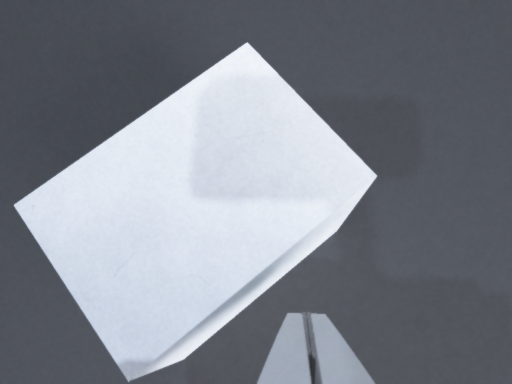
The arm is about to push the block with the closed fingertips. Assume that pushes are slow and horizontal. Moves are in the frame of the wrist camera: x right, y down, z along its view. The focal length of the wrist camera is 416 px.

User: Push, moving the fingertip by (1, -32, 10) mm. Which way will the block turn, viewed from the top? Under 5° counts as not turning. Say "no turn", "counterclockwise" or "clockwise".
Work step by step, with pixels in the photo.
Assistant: The push goes from (304, 332) to (302, 208).
In the photo, it goes mostly up.
The center of mass is at (211, 220). Projected to the push's height, it's at (204, 207).
The push's line passes right of the center of mass.
Pushing up, right of the center of mass, turns it counterclockwise.
Answer: counterclockwise

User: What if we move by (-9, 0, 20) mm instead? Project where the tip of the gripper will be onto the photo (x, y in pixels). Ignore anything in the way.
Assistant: (268, 310)

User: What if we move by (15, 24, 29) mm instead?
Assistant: (339, 373)

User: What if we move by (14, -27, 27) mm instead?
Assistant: (337, 222)

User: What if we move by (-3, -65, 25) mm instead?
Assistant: (287, 104)

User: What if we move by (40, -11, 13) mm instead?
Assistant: (435, 280)

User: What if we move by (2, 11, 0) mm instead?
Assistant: (312, 374)
